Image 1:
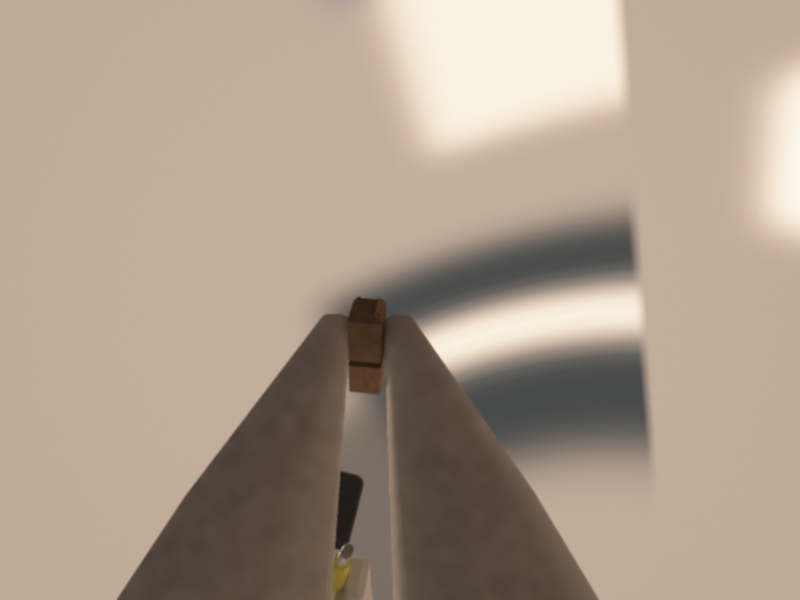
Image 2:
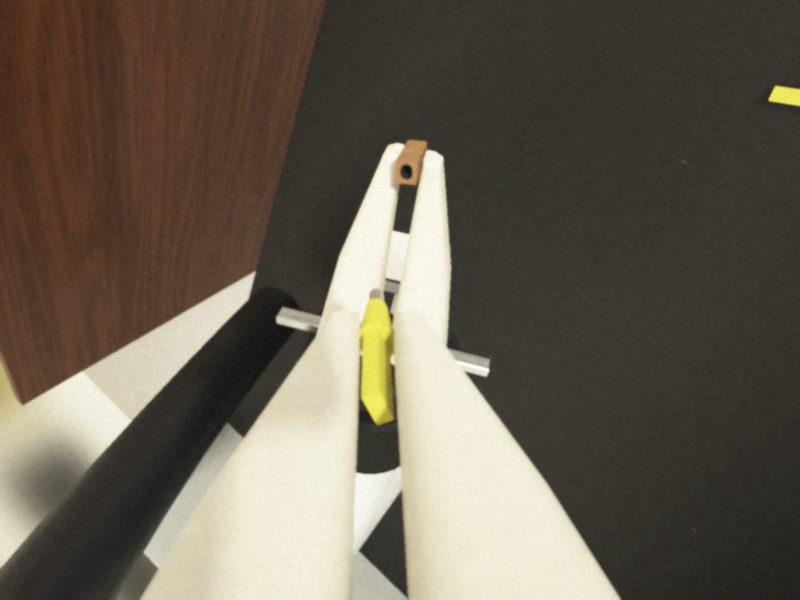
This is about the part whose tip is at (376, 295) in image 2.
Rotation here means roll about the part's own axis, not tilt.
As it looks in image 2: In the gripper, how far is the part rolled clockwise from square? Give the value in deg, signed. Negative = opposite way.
-21.8
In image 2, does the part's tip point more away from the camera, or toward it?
Away
